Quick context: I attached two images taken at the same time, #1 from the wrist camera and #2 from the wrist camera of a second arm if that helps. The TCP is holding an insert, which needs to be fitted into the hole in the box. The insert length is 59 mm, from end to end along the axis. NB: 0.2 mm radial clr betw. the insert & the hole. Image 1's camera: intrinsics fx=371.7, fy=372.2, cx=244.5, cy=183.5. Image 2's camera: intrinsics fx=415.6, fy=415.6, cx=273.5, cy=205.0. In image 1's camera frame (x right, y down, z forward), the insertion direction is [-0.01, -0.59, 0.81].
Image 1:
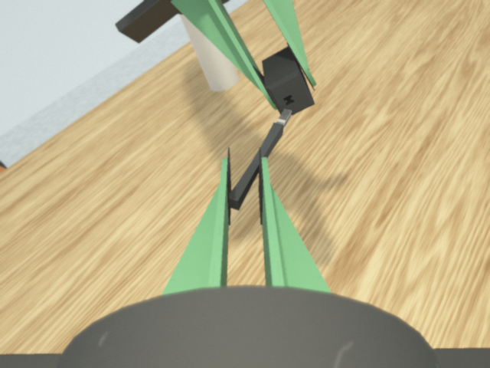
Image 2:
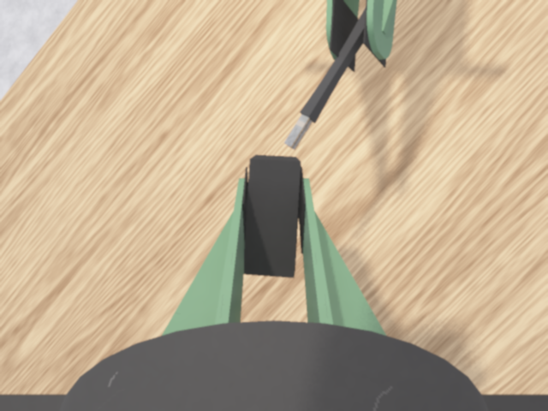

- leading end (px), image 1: (288, 112)
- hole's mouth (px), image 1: (288, 100)
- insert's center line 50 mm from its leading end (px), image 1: (242, 187)
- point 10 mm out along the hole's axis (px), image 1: (291, 109)
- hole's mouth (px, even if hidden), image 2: (281, 159)
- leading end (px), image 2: (289, 146)
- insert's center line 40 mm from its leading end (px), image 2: (348, 52)
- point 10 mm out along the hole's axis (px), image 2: (283, 131)
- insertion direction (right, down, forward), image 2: [-0.06, 1.00, -0.02]
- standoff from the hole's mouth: 5 mm
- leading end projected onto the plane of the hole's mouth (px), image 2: (288, 160)
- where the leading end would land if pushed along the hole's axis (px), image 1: (287, 107)
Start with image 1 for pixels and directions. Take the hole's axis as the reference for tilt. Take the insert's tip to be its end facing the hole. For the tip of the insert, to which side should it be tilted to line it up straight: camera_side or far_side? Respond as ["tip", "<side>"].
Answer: ["tip", "far_side"]
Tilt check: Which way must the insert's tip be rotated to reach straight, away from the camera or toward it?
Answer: The tip must be rotated 6° away from the camera.
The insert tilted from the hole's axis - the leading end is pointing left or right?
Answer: right
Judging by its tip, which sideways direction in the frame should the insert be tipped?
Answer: Left
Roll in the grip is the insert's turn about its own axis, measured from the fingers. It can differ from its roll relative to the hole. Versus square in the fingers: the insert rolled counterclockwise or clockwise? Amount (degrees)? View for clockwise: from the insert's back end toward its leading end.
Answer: Hard to tell from this view: somewhere between 2° clockwise and 32° counterclockwise. A closer look or another angle would help.
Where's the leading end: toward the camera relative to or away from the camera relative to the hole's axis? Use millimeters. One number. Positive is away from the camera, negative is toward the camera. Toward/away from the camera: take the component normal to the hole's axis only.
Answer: 3
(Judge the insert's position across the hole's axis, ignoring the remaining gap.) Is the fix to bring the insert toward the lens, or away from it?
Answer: Toward the lens, 3 mm.
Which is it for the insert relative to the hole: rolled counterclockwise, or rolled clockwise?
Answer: clockwise
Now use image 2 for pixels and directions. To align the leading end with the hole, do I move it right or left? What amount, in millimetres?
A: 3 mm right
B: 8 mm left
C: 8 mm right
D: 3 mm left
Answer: D
